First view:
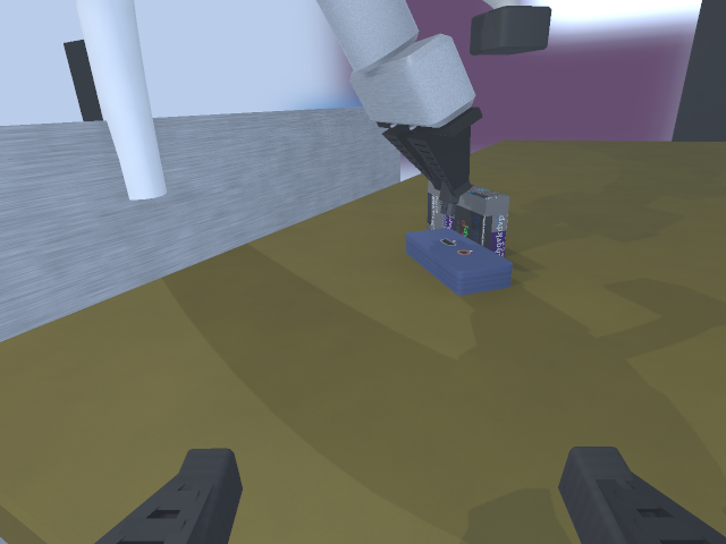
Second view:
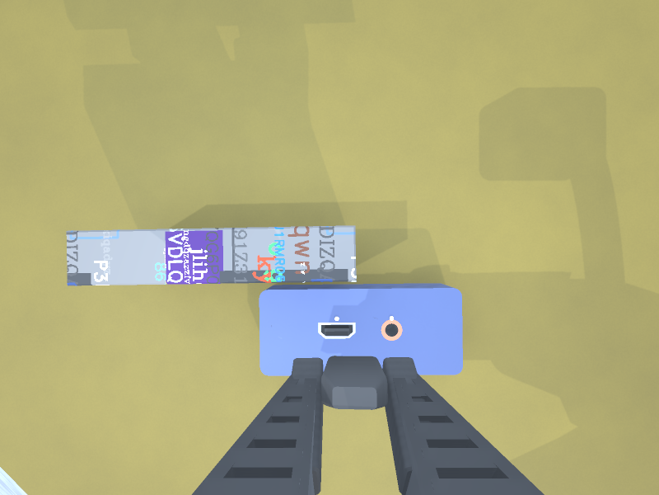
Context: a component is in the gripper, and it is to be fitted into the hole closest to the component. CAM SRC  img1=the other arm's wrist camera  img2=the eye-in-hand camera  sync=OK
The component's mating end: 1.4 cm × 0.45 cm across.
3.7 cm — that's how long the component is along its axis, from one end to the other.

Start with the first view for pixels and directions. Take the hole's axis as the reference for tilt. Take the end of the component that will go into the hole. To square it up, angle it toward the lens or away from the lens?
Away from the lens
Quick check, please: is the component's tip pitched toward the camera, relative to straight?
Yes
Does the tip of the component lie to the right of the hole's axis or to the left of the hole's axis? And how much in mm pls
Left, 1.7 mm
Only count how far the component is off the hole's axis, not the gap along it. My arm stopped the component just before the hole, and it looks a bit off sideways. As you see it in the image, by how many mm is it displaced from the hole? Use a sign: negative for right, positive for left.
+1.7 mm
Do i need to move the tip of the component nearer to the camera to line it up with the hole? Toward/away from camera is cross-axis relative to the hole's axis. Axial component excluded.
No
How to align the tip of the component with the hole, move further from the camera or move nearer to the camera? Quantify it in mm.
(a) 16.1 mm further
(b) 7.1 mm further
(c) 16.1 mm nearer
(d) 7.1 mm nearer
b
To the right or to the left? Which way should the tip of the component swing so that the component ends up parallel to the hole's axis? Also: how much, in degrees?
Right, 8.1°
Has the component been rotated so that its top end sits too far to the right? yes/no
yes
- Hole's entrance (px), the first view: (447, 242)
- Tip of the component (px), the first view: (446, 214)
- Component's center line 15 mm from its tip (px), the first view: (450, 193)
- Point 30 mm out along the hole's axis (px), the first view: (449, 202)
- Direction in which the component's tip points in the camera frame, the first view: [-0.13, 0.96, 0.26]
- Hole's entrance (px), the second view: (336, 330)
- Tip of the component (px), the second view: (352, 362)
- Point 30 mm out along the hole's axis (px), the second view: (337, 357)
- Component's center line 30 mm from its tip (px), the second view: (354, 388)
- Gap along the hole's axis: 22.7 mm
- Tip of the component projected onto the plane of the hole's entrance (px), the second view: (349, 340)
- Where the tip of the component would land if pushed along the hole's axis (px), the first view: (445, 245)
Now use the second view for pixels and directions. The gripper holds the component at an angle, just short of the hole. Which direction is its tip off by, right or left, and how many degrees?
Right, 2.2 degrees
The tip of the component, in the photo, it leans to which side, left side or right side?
right
